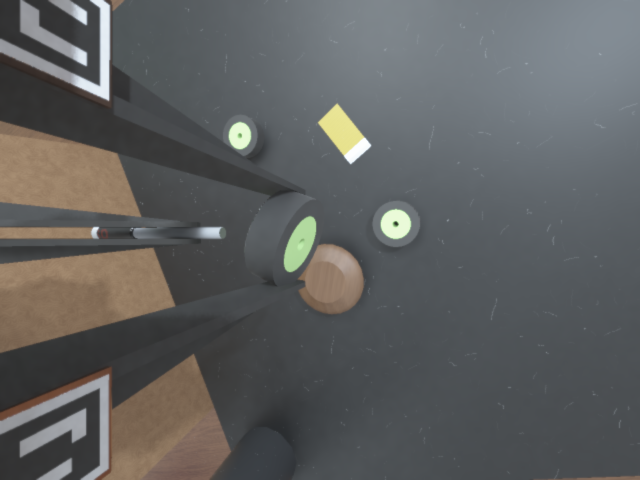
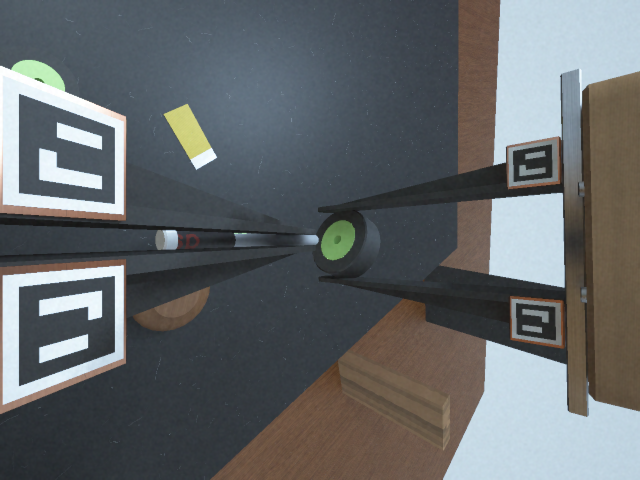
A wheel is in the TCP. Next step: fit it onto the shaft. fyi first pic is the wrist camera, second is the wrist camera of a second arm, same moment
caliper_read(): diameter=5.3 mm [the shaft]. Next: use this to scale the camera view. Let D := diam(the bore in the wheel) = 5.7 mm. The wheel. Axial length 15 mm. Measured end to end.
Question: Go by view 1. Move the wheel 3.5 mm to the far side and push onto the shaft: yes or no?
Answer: No. That move goes the wrong way. Swing the wheel's back end 21° toward the top of the picture and 4° to the far side, pivoting on its leading end. Shift the wheel 3.5 mm to the near side. Then slide it straight on.
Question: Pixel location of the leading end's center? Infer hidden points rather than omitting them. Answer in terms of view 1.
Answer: (273, 232)
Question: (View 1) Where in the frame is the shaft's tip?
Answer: (222, 232)
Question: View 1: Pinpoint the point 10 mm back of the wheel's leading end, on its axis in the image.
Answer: (292, 240)
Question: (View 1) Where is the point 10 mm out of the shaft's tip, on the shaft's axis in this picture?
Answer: (241, 232)
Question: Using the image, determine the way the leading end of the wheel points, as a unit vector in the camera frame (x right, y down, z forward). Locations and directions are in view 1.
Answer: [-0.87, -0.37, 0.34]
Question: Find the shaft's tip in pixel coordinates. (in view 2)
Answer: (314, 239)
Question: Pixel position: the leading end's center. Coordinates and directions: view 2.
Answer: (337, 239)
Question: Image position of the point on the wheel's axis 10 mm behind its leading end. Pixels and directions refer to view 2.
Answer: (347, 245)
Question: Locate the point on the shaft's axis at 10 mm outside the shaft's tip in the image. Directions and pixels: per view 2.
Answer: (326, 239)
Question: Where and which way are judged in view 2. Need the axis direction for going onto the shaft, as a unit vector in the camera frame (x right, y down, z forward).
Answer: [-0.65, 0.00, -0.76]
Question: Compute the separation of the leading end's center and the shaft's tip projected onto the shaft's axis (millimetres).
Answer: 24.4 mm
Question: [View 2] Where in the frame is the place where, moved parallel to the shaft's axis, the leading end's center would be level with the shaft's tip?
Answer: (309, 239)
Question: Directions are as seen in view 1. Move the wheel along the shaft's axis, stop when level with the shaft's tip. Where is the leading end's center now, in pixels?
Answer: (227, 232)
